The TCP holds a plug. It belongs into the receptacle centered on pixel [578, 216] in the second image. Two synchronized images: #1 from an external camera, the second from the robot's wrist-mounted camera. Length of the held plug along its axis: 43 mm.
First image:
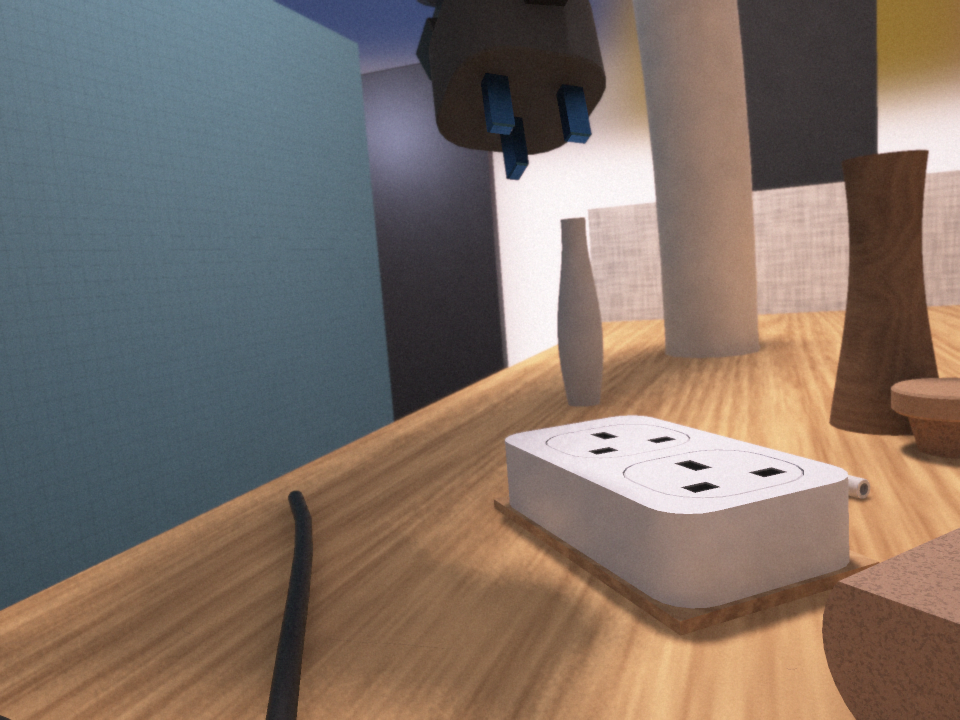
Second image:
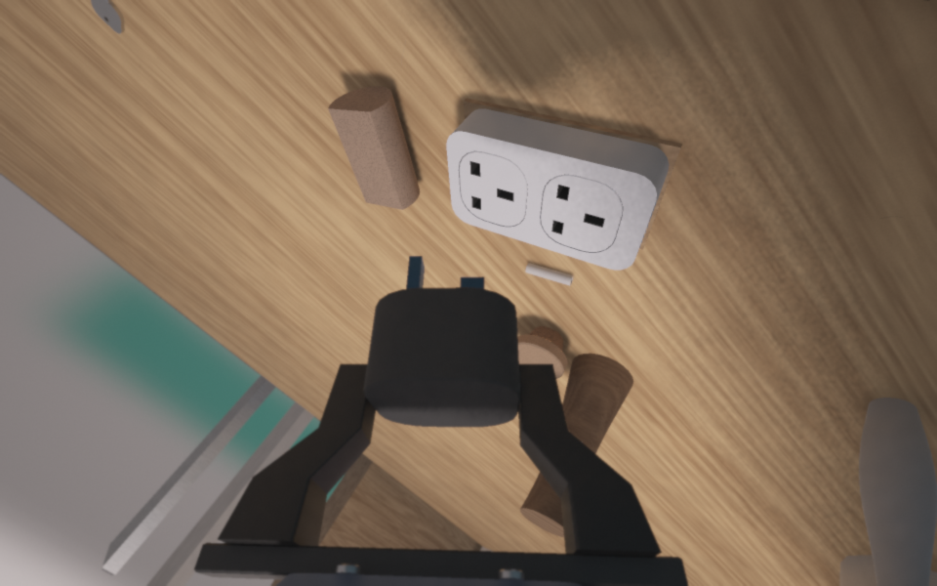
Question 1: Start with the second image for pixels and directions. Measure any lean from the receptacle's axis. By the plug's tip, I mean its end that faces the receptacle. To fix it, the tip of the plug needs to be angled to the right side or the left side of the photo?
It needs to be angled to the right side.
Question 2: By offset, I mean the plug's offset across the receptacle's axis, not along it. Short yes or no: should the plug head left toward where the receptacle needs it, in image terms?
No
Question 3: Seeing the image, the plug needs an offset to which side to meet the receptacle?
The right
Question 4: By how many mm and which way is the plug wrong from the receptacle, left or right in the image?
30 mm left
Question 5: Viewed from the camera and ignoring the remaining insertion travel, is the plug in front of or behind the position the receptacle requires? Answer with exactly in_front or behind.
in_front
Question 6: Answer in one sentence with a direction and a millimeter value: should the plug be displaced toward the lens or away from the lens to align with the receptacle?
It should be displaced 27 mm away from the lens.
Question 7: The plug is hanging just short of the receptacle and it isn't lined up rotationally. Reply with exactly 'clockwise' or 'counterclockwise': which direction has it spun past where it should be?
clockwise
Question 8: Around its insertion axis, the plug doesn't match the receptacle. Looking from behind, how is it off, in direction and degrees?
Clockwise by 2°
